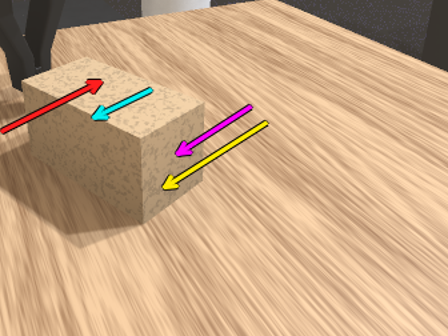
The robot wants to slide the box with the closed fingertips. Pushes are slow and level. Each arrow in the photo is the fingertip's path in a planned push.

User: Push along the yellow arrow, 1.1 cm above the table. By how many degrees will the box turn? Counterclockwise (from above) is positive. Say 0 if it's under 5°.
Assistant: -39
